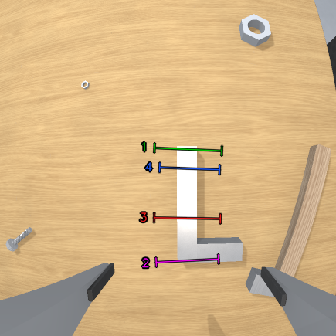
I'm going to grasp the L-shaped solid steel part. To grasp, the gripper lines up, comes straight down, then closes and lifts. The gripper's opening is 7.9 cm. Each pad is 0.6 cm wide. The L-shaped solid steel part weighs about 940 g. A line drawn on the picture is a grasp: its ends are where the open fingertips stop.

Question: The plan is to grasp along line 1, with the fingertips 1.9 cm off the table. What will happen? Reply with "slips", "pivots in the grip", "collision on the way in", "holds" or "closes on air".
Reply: pivots in the grip
